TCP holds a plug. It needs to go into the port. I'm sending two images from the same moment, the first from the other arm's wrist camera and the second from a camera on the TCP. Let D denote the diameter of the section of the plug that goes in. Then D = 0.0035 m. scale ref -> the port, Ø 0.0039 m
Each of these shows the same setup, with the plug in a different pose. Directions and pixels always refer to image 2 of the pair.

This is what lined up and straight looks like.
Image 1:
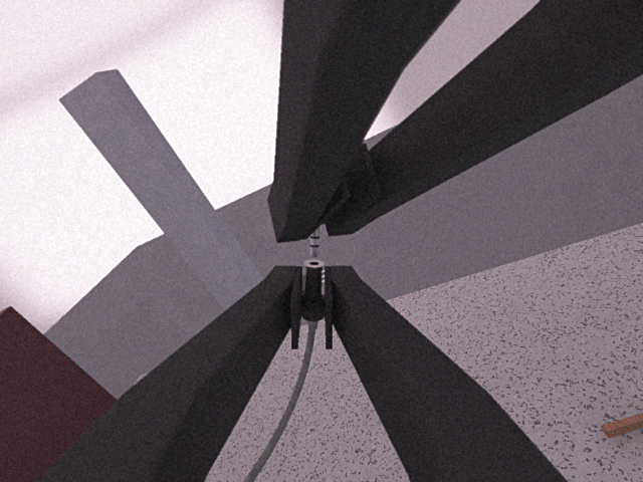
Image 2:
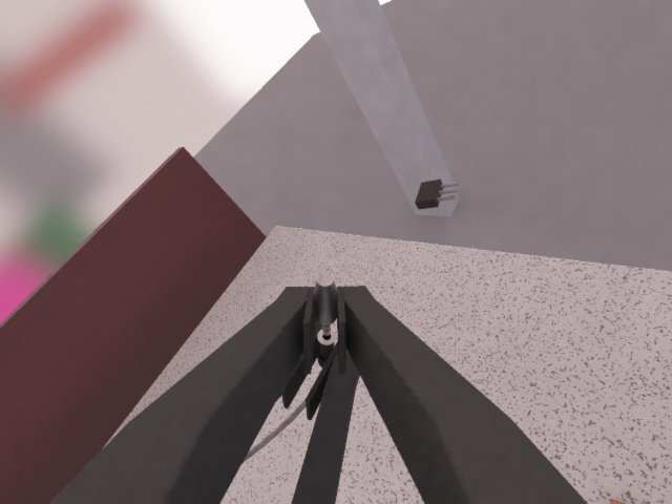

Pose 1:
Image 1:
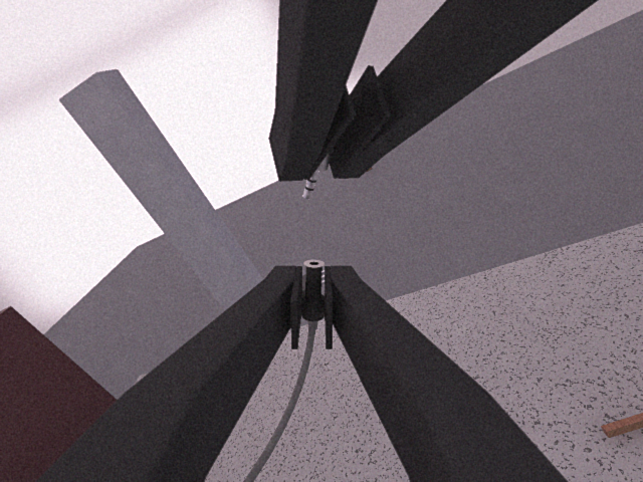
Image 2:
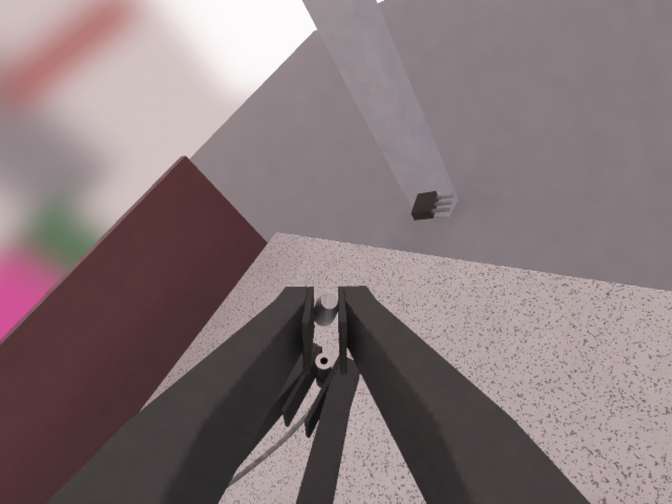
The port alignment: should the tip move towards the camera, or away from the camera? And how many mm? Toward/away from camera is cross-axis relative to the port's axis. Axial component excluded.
Towards, 6.8 mm
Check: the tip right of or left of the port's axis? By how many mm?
Left, 0.3 mm
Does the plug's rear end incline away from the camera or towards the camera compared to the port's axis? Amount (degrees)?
Towards, 20 degrees
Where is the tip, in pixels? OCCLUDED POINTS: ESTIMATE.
(321, 322)
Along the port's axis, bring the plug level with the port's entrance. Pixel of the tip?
(322, 348)
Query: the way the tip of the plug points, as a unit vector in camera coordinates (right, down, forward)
[-0.10, 0.36, 0.93]
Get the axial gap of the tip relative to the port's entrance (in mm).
25.5 mm

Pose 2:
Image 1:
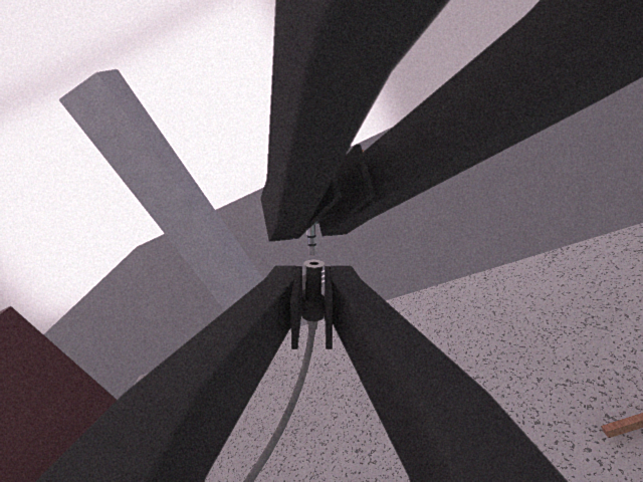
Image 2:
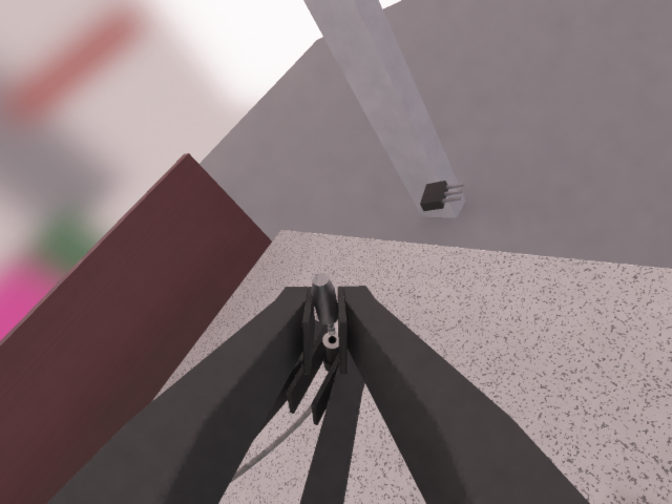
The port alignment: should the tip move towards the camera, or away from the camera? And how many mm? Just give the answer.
Towards, 1.7 mm
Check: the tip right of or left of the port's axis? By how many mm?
Right, 0.2 mm
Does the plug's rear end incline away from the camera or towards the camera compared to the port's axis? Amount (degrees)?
0 degrees
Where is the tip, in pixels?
(332, 332)
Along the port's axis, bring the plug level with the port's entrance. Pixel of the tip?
(332, 336)
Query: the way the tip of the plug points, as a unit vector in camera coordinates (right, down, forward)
[0.11, 0.66, 0.74]
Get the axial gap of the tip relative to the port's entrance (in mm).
3.2 mm
